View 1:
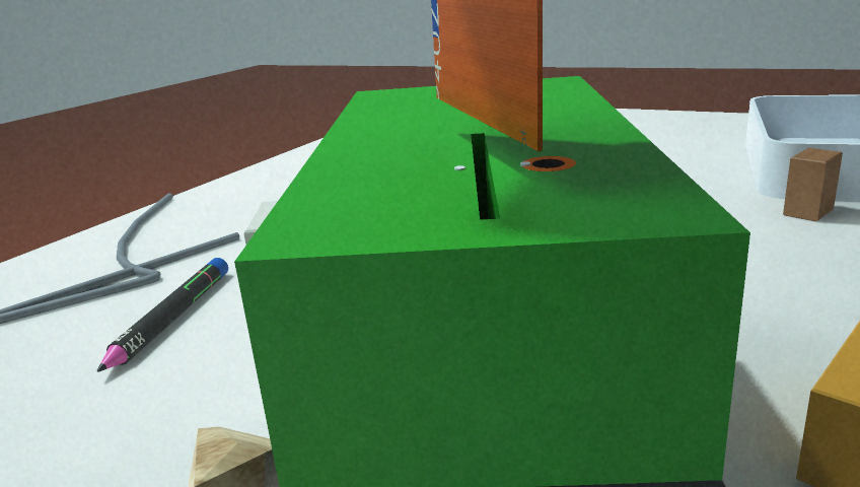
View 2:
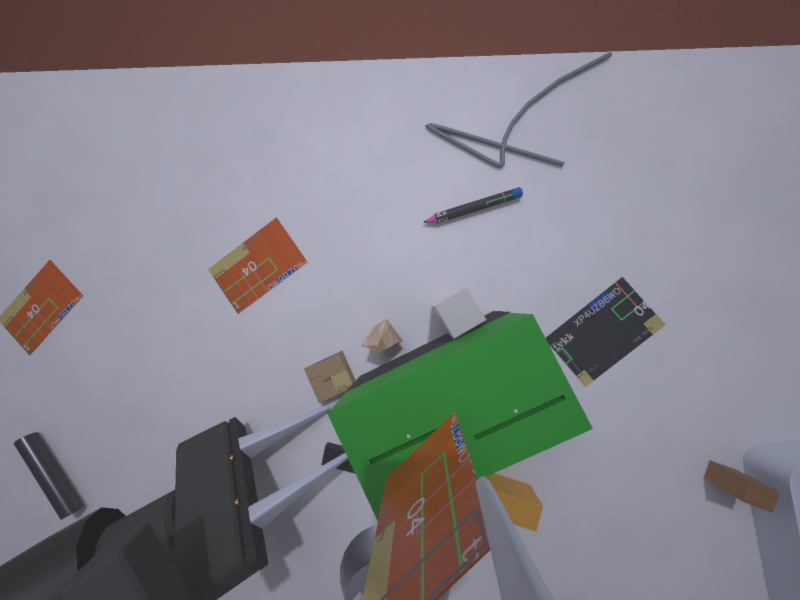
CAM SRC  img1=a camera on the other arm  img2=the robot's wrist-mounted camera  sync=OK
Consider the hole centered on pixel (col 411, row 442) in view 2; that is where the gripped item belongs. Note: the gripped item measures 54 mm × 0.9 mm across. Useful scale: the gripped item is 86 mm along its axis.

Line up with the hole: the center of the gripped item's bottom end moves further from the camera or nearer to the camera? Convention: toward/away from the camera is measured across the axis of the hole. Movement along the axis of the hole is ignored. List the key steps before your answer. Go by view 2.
View 2: tip at x=420, y=445, hole at x=411, y=442
View 1: tip at x=480, y=120, hole at x=482, y=167
Let g be the gap along the axis, d the offset away from view 2's camera, and s the offset to the right in view 2
s ≈ 5.2 mm
In view 2 it looks 0.8 mm out along the axis: 0.43 g + 0.9 d - 0.03 s = 0.8
In view 1 it looks 9.2 mm out along the axis: 0.96 g - 0.13 d + 0.25 s = 9.2
Solving: g = 7.9 mm, d = -2.7 mm
Answer: Further

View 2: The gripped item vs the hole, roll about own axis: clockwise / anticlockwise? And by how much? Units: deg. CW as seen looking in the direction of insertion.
Anticlockwise, 19°

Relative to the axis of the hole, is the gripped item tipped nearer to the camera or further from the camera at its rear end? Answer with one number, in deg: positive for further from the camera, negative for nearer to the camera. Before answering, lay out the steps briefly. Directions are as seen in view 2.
If it were straight, the gripped item would be seen about 26° from end-on
It's seen about 26° from end-on
Its rear end leans 26 - 26 = 0°
Answer: 0

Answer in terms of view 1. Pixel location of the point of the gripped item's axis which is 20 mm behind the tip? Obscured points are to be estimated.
x=476, y=12

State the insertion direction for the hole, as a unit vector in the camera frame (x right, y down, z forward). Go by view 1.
[0.07, 0.92, 0.38]

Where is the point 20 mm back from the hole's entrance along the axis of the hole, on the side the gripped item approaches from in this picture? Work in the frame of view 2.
x=410, y=461

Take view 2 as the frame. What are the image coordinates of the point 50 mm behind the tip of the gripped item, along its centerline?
x=420, y=510

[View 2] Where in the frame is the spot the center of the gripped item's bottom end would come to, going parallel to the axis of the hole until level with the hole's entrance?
x=421, y=438

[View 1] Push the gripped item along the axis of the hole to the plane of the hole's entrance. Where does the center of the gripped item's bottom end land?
x=482, y=159

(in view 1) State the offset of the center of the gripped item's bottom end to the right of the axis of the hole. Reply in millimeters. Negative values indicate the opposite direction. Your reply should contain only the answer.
0.0

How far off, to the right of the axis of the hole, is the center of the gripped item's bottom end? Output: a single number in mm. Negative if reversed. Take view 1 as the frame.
0.0
